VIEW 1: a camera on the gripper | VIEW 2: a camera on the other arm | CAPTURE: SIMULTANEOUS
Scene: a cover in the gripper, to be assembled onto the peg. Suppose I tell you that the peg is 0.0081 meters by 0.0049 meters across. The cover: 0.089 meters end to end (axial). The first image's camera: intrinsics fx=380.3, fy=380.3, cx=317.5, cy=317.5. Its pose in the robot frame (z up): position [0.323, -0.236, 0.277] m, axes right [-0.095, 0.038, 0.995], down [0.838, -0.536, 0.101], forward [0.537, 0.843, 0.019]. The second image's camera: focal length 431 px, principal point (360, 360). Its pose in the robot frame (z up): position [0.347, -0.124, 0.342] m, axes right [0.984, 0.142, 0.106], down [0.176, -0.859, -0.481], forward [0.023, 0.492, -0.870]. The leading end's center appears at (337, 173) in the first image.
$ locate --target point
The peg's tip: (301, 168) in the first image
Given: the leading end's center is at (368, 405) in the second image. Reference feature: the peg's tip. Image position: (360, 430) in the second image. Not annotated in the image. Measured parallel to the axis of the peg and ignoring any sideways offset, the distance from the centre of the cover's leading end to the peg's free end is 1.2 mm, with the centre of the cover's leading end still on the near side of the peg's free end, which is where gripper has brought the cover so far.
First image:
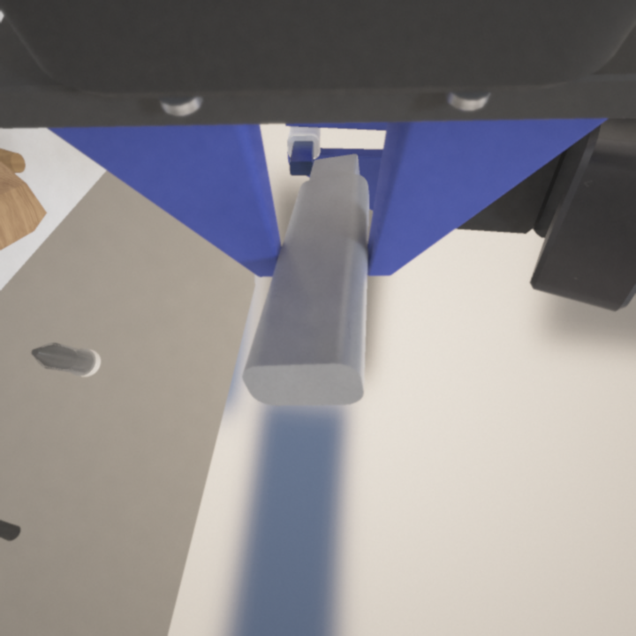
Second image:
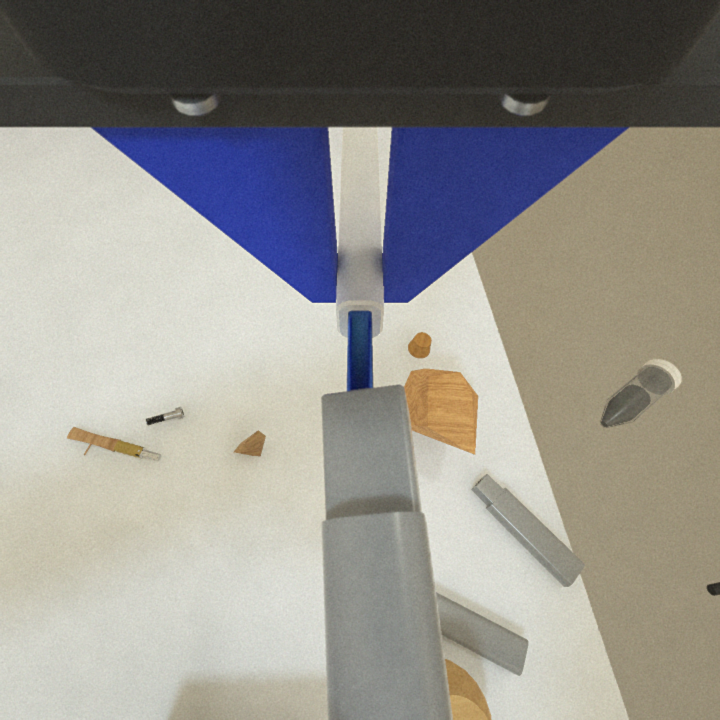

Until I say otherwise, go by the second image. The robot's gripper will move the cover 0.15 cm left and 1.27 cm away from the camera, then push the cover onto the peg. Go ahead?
No. Tilt the cover's tail end 4 degrees left and 6 degrees towards the camera, pivoting on its leading end. Turn it 10 degrees clockwise, as seen from its tail end. Then make that move, and push it straight on.
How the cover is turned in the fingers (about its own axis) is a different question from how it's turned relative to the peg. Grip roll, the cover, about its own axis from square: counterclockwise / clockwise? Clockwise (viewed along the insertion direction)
Counterclockwise
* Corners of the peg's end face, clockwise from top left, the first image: (288, 161), (312, 161), (313, 175), (289, 175)
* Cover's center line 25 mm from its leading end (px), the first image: (331, 209)
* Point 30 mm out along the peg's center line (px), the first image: (296, 205)
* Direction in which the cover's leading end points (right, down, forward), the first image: [0.11, -0.70, 0.70]
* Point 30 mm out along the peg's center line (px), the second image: (360, 629)
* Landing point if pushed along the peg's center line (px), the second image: (368, 398)
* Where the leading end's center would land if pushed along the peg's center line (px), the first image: (337, 172)
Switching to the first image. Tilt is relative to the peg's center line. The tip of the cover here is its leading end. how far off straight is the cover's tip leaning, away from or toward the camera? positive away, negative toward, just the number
-4°
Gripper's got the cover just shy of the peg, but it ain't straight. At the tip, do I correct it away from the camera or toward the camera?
Away
